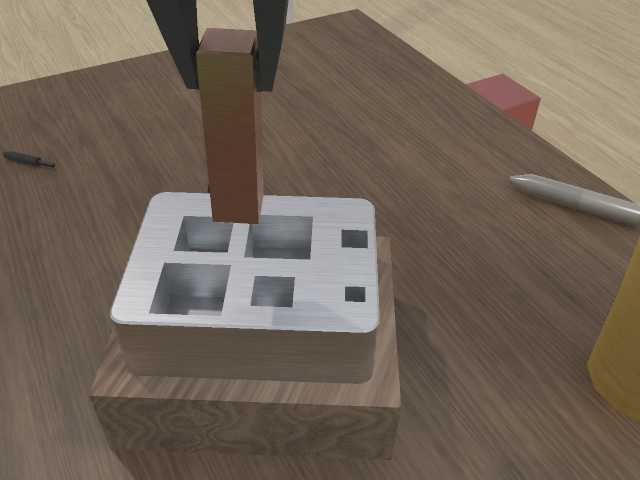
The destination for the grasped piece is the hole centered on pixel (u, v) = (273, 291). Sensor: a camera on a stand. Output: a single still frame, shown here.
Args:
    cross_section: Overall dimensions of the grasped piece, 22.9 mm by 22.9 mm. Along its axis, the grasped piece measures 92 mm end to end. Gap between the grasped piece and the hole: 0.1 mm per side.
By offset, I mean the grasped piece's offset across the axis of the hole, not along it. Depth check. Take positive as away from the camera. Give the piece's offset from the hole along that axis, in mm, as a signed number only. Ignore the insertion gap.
+7.3
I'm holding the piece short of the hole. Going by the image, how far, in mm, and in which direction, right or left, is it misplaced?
15.1 mm, left
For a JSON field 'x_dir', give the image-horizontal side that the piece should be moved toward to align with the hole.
right
